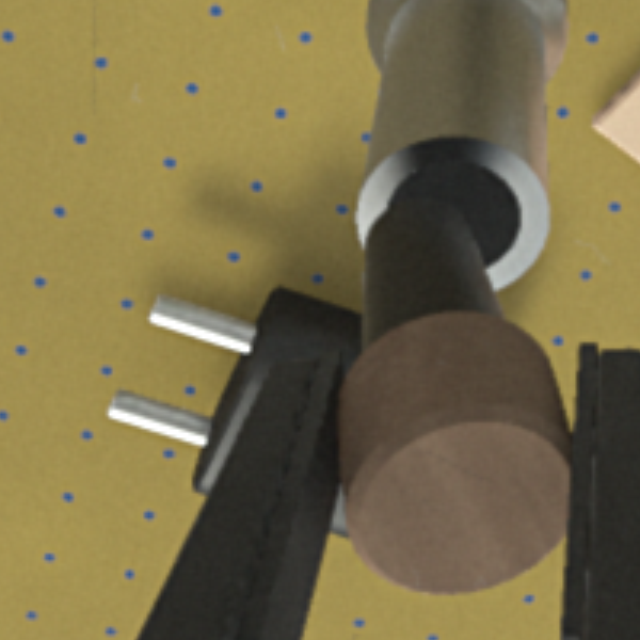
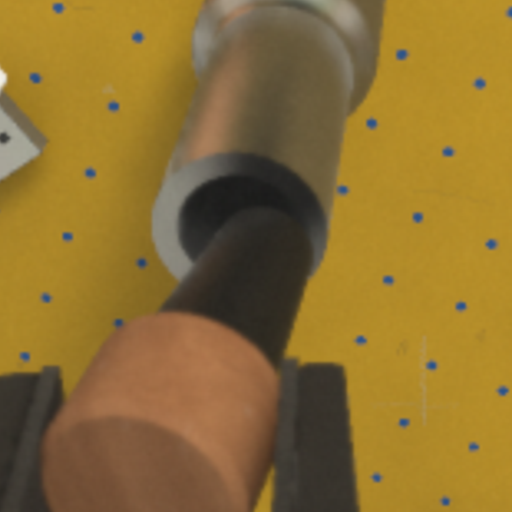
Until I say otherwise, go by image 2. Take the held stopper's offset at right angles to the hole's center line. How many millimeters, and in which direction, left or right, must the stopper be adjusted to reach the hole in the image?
3.4 mm, left
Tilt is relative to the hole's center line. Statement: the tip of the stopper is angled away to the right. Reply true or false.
true
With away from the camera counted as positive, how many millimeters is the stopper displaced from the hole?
-0.9 mm
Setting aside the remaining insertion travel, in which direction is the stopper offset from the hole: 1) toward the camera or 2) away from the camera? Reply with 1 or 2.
1
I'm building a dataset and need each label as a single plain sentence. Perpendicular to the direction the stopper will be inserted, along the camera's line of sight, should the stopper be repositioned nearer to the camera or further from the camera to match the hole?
It should be repositioned further from the camera.
